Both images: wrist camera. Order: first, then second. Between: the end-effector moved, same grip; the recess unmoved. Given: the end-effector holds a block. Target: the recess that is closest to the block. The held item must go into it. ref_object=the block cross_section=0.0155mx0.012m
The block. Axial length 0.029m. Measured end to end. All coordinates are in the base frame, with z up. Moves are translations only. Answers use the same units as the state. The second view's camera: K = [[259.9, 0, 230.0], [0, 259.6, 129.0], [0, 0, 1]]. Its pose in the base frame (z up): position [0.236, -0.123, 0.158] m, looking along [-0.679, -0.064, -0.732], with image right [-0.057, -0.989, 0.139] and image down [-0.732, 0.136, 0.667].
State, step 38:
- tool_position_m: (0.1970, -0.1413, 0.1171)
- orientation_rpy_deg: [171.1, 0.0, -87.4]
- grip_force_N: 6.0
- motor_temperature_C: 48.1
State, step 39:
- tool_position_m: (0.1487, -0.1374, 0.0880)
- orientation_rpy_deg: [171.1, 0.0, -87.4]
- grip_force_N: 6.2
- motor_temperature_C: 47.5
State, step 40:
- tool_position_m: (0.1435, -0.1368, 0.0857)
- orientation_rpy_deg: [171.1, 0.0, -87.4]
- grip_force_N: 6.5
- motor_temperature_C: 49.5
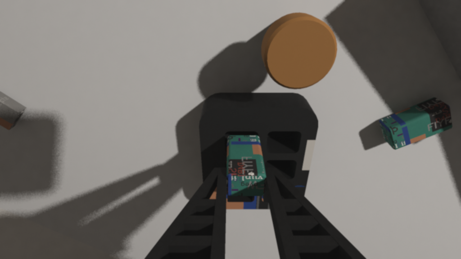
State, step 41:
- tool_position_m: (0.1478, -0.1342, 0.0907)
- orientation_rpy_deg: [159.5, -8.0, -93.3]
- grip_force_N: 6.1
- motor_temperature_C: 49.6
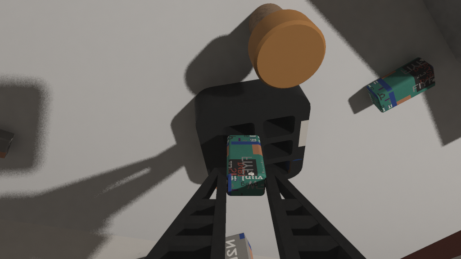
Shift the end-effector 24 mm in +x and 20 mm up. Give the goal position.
(0.1718, -0.1342, 0.1107)
